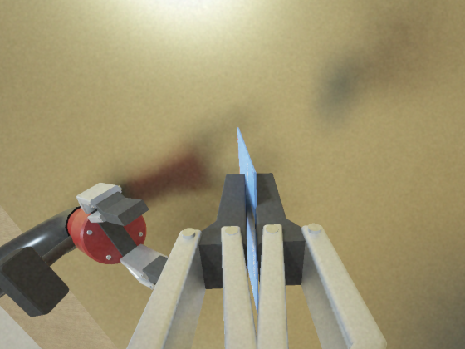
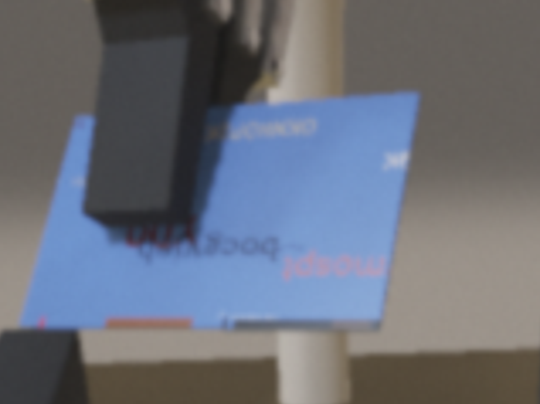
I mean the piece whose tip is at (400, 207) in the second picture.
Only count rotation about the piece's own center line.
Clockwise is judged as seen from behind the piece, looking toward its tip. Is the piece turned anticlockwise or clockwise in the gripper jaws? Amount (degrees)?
7.7° anticlockwise
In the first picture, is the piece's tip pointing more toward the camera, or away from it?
Away
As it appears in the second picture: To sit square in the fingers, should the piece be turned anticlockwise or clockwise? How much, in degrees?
7.7° anticlockwise
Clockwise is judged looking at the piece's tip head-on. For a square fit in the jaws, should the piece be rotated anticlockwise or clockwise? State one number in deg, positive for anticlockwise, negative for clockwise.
7.7
